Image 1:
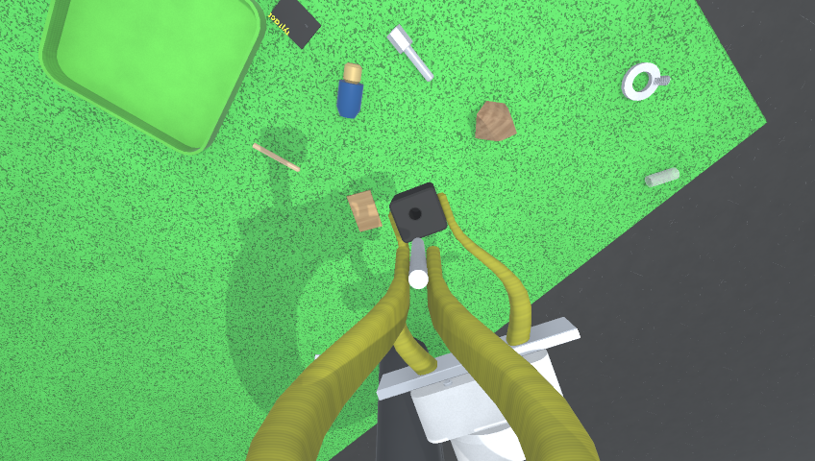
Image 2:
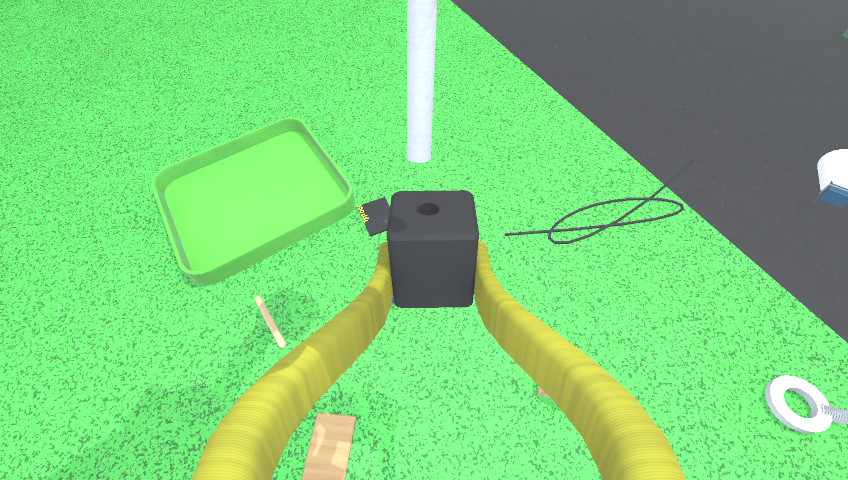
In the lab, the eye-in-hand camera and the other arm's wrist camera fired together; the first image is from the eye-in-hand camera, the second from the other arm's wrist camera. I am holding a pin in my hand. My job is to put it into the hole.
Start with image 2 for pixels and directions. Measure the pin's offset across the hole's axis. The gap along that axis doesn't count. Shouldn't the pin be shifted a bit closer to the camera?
No
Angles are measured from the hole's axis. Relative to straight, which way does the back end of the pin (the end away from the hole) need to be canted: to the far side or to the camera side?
Camera side
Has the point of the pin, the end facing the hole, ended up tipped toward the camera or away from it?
Toward the camera
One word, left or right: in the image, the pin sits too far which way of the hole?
left
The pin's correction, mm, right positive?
2 mm
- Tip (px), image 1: (417, 243)
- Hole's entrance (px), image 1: (415, 214)
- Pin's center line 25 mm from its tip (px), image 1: (418, 253)
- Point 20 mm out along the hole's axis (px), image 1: (414, 221)
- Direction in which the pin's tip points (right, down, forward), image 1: [0.03, -0.12, 0.99]
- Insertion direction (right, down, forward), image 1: [0.04, -0.23, 0.97]
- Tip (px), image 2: (418, 157)
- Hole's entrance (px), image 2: (428, 207)
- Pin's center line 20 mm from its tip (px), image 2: (420, 68)
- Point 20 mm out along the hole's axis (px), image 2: (427, 146)
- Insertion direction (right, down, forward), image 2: [0.02, 0.76, 0.65]
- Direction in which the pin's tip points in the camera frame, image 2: [-0.03, 0.82, 0.57]
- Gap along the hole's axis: 22 mm
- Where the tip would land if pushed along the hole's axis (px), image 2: (421, 229)
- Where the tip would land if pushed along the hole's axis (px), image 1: (418, 232)
